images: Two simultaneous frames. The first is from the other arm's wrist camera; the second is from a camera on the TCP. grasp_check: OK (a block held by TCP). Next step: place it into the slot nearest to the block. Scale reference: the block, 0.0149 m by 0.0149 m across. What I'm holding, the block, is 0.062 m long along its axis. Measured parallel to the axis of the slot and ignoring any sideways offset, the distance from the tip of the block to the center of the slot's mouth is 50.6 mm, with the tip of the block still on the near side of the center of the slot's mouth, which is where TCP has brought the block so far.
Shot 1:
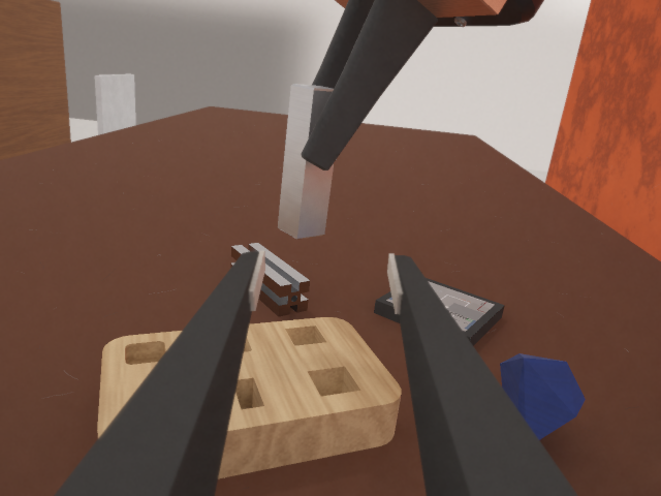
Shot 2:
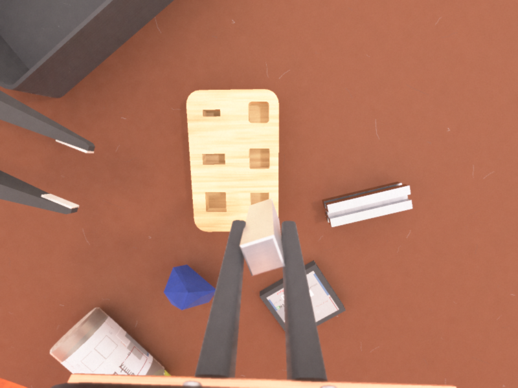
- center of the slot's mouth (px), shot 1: (305,335)
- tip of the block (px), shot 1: (300,232)
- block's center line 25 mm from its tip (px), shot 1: (307,177)
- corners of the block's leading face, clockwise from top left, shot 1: (279,229), (303,226), (321,235), (297,239)
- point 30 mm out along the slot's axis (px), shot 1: (311,277)
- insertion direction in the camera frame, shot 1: [-0.10, 0.93, 0.35]
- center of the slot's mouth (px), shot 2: (259,201)
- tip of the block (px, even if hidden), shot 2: (264,212)
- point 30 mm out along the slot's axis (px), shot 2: (259,211)
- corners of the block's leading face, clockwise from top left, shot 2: (251,206), (270,199), (277,218), (257,224)
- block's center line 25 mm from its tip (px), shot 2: (263,225)
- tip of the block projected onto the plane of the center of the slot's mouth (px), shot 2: (264,195)
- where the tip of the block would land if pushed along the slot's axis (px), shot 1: (292,332)
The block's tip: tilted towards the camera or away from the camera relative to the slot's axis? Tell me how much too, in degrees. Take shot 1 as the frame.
0°
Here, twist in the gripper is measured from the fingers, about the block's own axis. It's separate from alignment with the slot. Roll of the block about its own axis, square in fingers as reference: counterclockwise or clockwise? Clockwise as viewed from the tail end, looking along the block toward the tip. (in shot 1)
counterclockwise
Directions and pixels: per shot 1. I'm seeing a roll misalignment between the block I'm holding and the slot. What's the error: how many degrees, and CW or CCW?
19° CCW
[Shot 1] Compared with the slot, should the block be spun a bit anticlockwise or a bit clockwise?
clockwise
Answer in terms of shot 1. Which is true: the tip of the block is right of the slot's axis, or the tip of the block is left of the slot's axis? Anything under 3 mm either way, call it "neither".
left
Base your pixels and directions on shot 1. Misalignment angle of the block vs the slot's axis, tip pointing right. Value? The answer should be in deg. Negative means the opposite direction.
-2
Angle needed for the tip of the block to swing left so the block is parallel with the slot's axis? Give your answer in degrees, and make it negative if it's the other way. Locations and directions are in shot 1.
-2
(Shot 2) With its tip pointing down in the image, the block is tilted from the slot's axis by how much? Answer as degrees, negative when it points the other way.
-1
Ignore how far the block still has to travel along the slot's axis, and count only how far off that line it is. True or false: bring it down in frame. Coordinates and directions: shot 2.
True
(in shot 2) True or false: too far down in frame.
False
